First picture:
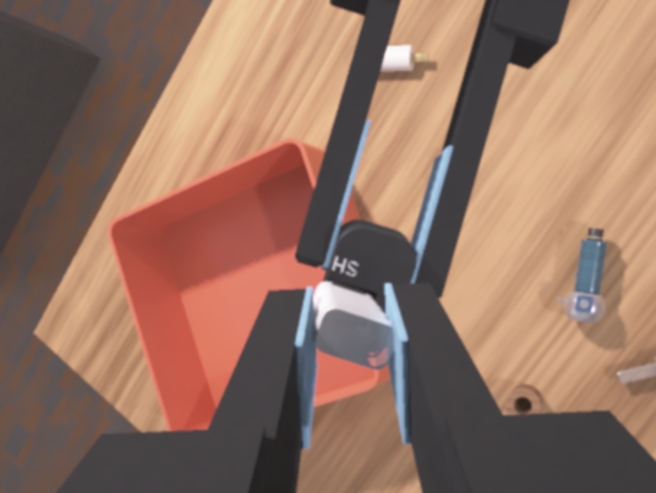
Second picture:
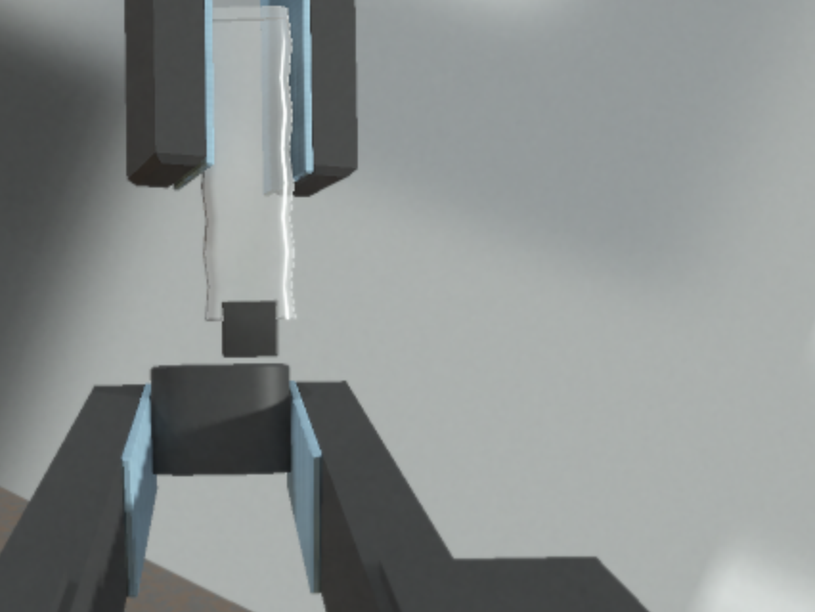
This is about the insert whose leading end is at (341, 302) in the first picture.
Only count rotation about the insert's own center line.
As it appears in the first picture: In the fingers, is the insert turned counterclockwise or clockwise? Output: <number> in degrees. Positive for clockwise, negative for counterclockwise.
21
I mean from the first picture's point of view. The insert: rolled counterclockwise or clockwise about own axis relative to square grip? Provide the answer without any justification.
Clockwise
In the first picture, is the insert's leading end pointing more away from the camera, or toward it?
Away
